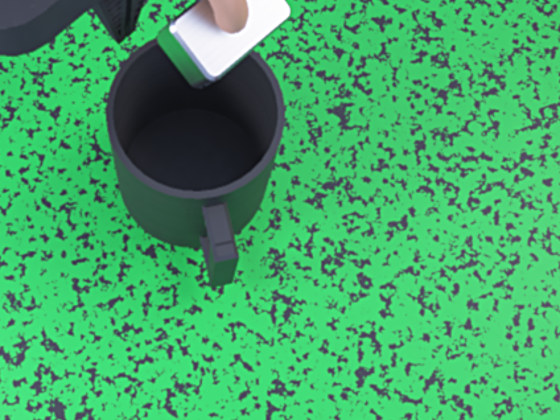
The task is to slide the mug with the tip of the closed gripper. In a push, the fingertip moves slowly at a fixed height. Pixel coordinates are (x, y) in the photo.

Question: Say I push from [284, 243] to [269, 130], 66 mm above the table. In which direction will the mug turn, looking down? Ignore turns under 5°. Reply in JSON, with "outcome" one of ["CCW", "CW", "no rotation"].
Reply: {"outcome": "CCW"}
